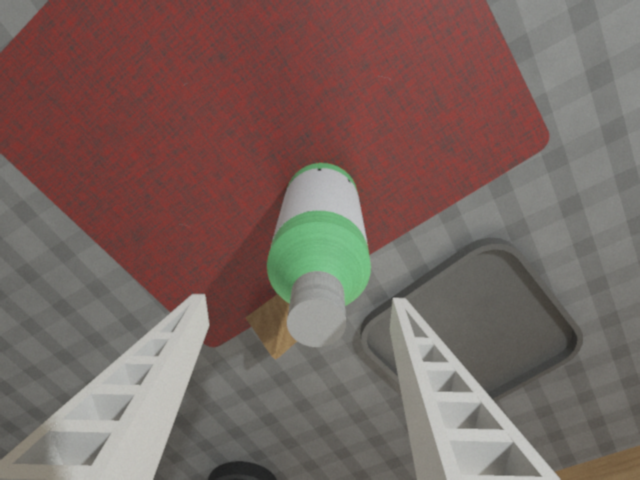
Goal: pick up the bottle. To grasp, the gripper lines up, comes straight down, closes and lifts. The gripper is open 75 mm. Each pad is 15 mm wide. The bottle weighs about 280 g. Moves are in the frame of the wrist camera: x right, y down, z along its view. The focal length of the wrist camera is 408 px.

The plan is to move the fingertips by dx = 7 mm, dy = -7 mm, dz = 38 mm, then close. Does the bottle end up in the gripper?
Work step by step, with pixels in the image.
Open fingertips: (241, 282) and (392, 285)
Their height above the table: 153 mm
Way in: clear.
The fingers overlap it by 17 mm from their tips.
Width at the pads: 27 mm
Once gripped, the pads press on it about 10° from head-on.
Weight: about 280 g
Center of mass: (320, 233), 10 mm horizontally from the middle of where it's gripped
The pads can hold that.
Answer: Yes.

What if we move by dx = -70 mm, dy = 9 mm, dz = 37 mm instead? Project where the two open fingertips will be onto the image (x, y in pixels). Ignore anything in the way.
(86, 315) and (237, 319)

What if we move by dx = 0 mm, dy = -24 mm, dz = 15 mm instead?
(216, 250) and (385, 253)
